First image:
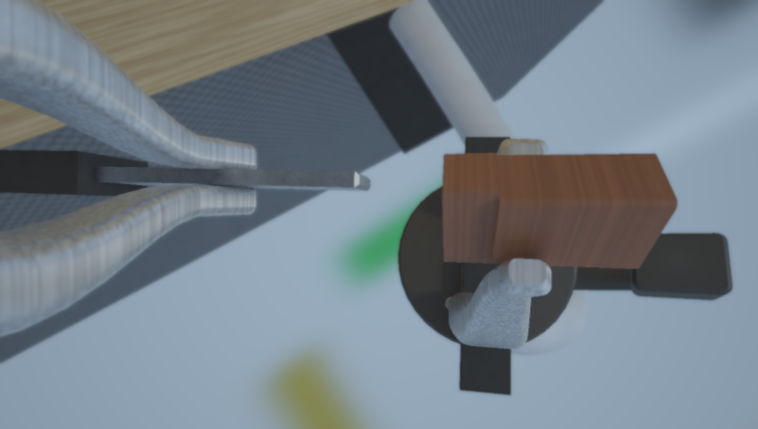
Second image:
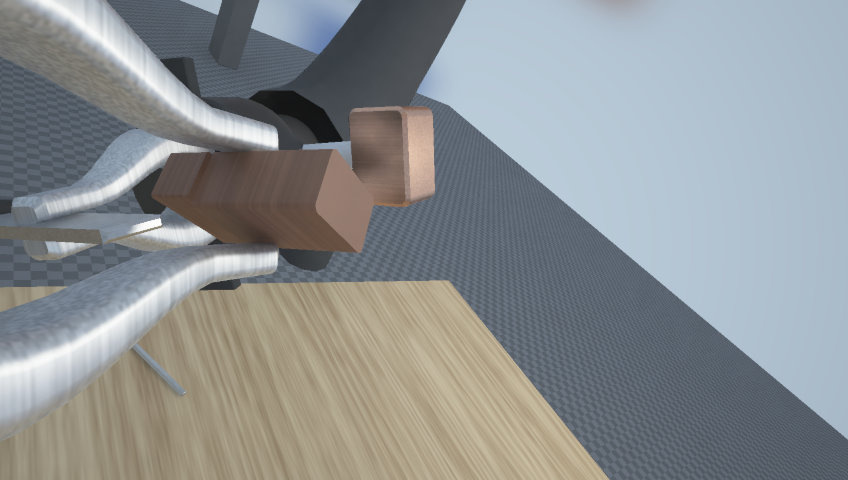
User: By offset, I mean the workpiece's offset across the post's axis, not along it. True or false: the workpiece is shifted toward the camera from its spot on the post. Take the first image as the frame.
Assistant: True
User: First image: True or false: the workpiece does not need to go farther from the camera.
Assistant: False
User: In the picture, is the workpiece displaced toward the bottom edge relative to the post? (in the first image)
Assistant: Yes
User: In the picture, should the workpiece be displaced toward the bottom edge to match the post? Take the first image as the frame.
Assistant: No
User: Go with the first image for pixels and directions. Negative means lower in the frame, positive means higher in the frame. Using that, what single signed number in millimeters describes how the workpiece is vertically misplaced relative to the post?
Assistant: -5.7 mm
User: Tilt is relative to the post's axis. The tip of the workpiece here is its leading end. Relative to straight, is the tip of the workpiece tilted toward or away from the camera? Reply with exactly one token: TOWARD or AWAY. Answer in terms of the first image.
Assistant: AWAY
